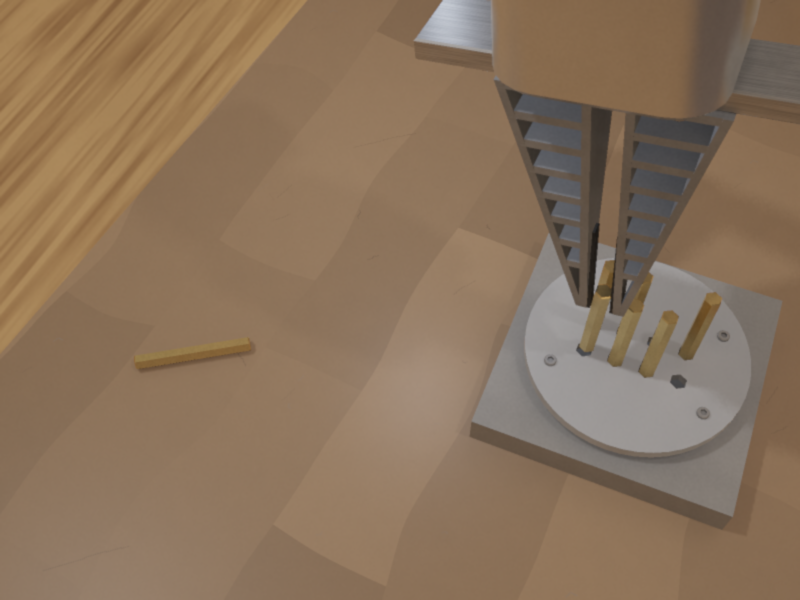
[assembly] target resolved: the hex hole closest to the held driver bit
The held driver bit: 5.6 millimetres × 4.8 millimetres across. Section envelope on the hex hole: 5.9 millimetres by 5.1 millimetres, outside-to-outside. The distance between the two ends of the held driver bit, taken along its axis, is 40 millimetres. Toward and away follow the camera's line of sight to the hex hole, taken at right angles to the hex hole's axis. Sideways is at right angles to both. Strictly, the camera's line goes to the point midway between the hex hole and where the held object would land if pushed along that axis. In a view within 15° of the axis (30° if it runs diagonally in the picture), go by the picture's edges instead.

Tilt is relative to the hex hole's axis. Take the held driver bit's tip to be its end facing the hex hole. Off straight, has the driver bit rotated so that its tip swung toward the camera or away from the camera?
Away from the camera
